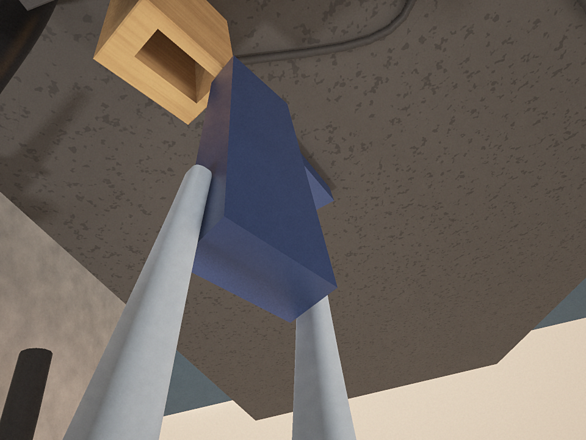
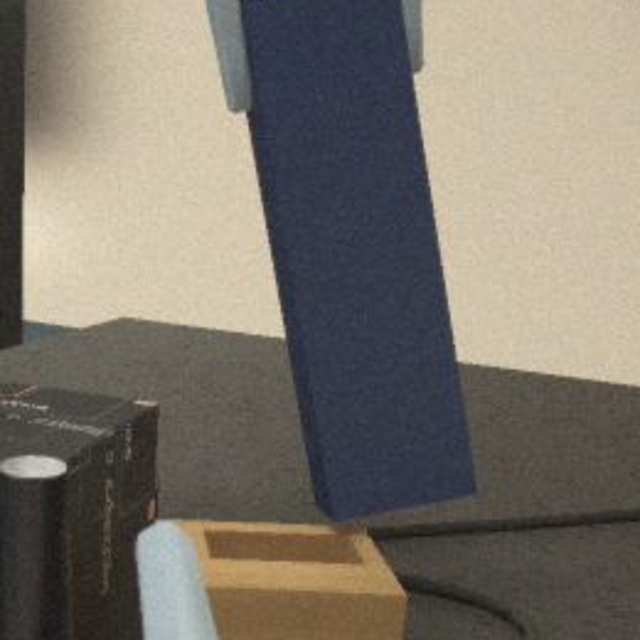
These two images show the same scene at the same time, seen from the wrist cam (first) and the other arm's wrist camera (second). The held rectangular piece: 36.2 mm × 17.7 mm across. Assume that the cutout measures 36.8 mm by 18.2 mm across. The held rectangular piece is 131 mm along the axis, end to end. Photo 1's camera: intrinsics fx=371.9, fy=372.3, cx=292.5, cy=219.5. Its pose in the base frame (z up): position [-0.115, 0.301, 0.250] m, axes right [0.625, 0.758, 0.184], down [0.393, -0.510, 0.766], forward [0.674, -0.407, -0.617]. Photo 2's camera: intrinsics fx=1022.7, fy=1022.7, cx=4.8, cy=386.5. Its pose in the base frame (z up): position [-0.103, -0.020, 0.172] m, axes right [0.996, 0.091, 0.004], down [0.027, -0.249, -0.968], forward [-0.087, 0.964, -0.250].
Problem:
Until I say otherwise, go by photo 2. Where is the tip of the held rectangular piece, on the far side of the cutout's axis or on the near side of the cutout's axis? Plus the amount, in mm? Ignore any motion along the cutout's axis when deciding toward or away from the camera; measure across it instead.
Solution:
Far side, 25 mm
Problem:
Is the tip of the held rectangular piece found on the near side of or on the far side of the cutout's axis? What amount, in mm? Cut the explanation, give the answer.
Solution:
Far side, 25 mm
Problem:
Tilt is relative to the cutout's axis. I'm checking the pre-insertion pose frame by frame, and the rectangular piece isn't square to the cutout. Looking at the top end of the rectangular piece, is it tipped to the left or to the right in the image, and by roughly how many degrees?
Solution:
To the left, about 13.9°
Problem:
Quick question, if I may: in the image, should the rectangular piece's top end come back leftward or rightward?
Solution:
It should come back 13.9° rightward.
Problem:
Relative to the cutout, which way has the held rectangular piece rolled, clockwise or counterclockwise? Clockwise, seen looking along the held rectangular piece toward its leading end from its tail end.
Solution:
Counterclockwise
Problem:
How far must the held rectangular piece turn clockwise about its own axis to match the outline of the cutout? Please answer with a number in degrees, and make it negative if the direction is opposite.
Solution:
+4.5
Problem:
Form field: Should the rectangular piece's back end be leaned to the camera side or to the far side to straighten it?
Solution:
The back end should be leaned 2.2° to the camera side.
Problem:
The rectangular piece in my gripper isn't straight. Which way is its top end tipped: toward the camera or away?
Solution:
Away from the camera.
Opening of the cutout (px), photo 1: (178, 69)
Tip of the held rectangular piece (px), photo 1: (250, 93)
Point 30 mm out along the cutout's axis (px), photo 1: (178, 104)
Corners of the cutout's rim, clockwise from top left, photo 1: (157, 28), (219, 81), (196, 103), (134, 56)
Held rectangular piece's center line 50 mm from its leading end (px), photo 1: (252, 134)
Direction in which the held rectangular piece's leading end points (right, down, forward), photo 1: [-0.11, -0.61, 0.79]
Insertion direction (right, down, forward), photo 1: [-0.18, -0.77, 0.62]
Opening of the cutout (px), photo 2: (281, 546)
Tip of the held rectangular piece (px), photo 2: (393, 499)
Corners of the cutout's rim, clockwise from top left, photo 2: (202, 529), (348, 535), (366, 564), (210, 558)
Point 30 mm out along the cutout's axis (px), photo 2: (290, 431)
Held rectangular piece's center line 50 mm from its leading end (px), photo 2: (362, 312)
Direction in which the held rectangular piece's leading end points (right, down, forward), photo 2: [0.21, 0.97, 0.13]
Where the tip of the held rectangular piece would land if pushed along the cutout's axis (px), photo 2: (391, 524)
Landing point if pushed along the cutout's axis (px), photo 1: (248, 86)
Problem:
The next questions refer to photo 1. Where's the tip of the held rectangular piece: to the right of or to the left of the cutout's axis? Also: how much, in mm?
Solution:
Right, 34 mm
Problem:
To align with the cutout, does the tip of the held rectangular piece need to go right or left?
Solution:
Left
